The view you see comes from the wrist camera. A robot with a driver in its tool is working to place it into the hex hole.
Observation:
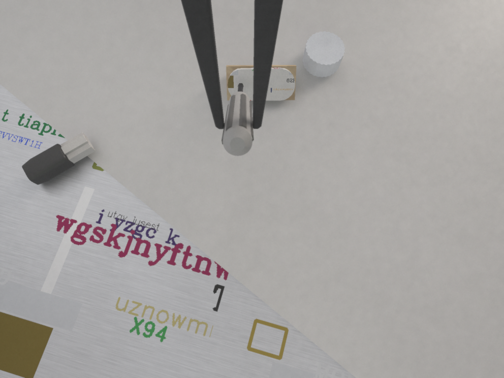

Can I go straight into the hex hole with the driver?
Yes. It's lined up and straight, so push it straight in.
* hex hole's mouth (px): x=240, y=86
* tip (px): x=240, y=86
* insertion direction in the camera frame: [-0.01, -0.44, 0.90]
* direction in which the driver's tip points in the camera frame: [-0.02, -0.44, 0.90]
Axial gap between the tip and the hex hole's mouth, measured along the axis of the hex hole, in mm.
Unclear from nearly end-on: roughly 0 to 10 mm. A side view would settle it.
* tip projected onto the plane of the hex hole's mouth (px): x=240, y=86
